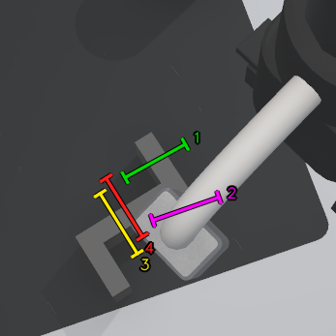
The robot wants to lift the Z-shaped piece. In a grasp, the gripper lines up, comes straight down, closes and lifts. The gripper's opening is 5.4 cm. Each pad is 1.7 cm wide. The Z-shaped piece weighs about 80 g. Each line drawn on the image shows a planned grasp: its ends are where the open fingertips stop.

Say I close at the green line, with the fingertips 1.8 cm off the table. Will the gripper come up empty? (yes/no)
no
